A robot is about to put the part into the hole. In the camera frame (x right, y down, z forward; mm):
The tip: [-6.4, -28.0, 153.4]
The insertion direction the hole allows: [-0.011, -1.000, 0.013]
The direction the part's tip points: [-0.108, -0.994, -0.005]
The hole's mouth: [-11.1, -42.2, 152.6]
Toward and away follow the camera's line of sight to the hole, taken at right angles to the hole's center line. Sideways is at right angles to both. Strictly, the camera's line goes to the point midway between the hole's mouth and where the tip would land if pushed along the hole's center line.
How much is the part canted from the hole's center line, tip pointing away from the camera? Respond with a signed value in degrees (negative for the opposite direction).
-1
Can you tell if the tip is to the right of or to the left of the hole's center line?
Right
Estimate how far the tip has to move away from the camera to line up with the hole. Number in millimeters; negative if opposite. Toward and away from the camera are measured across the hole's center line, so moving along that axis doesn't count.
-0.7
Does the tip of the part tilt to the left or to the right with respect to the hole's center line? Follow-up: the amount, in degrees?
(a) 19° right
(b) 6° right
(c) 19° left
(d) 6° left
d
